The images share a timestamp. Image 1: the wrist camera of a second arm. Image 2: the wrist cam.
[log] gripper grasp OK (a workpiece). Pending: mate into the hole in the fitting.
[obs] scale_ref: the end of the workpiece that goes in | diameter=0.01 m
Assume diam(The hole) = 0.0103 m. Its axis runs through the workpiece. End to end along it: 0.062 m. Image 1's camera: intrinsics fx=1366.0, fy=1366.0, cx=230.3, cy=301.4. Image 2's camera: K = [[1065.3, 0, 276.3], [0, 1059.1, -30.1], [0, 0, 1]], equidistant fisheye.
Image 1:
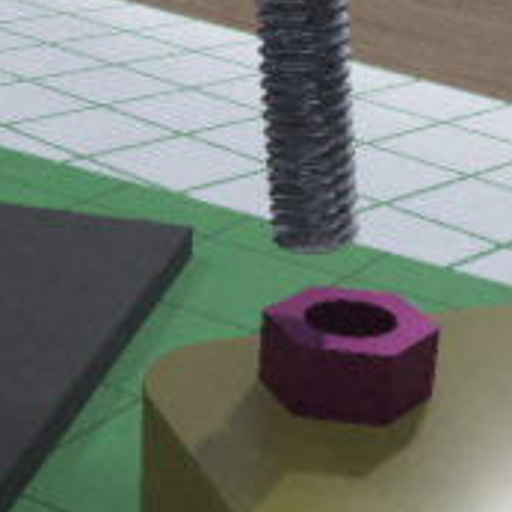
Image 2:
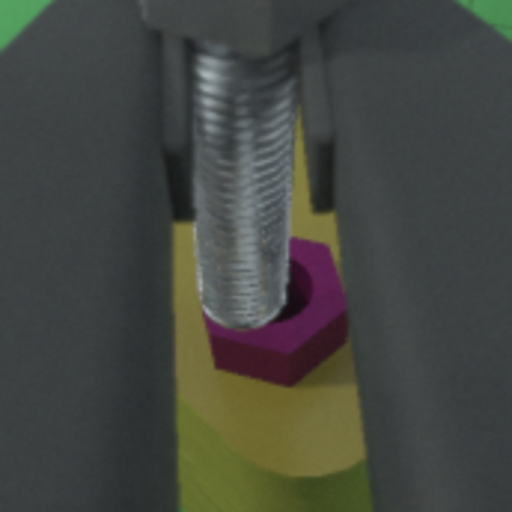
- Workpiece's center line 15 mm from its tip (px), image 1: (307, 106)
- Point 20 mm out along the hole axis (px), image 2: (265, 184)
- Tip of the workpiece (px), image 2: (241, 293)
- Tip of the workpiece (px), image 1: (315, 238)
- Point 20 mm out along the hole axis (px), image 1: (367, 141)
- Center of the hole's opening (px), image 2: (271, 288)
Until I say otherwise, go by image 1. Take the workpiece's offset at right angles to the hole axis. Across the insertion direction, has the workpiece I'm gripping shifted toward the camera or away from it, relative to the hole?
It has shifted away from the camera.
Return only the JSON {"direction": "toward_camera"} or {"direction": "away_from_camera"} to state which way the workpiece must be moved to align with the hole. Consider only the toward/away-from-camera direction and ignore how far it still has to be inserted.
{"direction": "toward_camera"}
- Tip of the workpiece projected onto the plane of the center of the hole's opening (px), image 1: (310, 299)
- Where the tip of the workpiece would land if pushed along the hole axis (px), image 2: (245, 326)
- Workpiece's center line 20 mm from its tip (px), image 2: (241, 200)
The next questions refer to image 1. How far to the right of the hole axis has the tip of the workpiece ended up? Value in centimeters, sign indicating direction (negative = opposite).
-0.46
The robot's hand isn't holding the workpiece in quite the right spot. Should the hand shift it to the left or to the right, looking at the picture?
It should shift it to the right.
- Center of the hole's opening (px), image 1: (350, 318)
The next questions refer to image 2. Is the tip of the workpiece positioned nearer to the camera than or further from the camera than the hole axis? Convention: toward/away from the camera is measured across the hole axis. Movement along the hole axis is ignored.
Nearer
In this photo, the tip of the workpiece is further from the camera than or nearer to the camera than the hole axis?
Nearer
